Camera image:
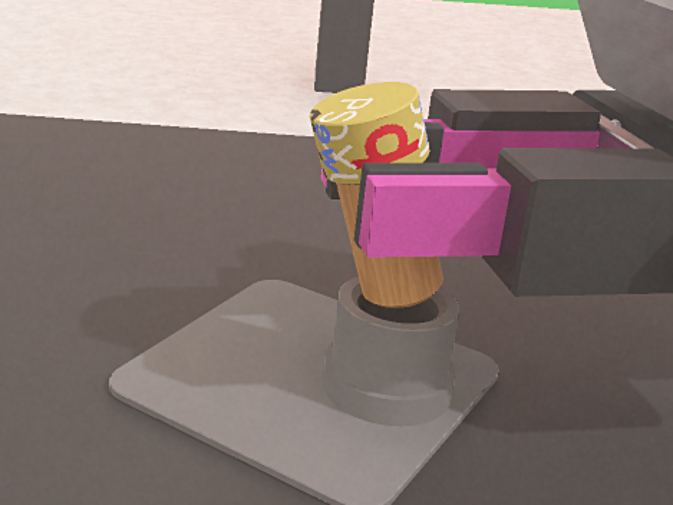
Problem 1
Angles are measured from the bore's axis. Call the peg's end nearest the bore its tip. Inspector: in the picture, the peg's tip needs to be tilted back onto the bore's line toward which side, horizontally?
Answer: Left
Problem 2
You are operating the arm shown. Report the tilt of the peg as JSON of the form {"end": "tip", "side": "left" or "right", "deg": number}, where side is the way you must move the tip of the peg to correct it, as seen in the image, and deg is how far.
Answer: {"end": "tip", "side": "left", "deg": 17}
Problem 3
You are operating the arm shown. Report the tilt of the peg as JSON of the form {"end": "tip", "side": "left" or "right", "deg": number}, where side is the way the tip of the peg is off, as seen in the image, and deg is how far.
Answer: {"end": "tip", "side": "right", "deg": 17}
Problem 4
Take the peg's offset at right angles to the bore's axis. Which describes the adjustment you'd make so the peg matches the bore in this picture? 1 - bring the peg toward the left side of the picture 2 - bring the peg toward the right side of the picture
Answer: 1
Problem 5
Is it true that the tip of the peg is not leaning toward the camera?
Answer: Yes
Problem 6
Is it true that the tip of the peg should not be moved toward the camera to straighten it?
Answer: No
